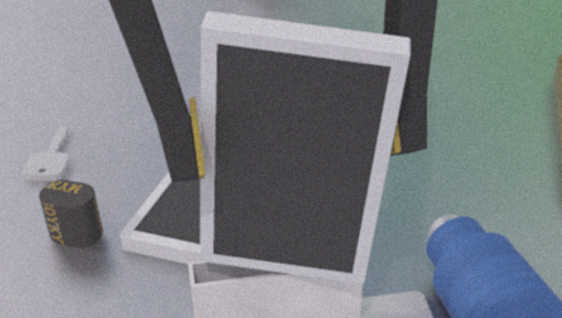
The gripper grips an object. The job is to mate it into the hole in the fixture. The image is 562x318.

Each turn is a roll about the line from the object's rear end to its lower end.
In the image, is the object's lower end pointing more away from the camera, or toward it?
away
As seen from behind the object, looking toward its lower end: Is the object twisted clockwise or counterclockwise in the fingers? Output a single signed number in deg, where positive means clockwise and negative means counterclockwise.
16.6
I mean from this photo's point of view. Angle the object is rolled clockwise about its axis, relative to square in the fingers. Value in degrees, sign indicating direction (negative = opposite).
16.6
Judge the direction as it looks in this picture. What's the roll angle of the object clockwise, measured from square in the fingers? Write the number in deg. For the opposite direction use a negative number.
16.6
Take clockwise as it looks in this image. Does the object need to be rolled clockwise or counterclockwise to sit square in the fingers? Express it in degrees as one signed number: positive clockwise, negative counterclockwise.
-16.6
